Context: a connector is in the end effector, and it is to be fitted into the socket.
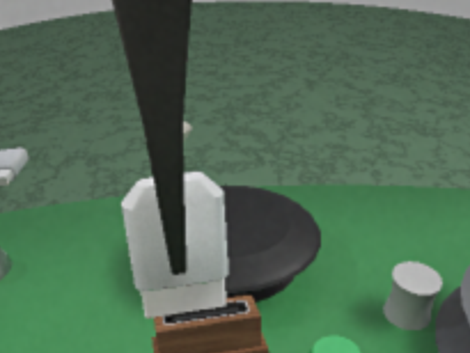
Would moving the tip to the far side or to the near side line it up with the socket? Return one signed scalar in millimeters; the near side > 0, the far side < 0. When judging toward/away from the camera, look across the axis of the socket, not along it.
4.7

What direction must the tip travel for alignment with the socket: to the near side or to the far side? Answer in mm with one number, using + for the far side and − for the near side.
-4.7

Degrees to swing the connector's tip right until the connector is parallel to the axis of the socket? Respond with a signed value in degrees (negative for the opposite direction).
0

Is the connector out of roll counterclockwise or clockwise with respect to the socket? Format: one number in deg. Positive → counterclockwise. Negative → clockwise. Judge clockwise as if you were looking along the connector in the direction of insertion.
0

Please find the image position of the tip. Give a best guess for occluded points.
[185, 307]

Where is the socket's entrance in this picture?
[205, 312]

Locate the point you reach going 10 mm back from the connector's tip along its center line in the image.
[182, 282]

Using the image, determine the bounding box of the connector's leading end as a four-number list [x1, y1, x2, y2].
[144, 296, 227, 319]

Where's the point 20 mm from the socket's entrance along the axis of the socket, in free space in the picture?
[200, 260]

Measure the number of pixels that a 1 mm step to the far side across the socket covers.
1.5

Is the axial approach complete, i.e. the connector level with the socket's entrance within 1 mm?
yes

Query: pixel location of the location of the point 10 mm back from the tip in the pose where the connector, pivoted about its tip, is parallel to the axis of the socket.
[182, 282]

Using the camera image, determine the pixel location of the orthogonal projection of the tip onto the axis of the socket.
[205, 311]

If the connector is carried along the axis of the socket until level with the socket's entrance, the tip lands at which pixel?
[185, 307]
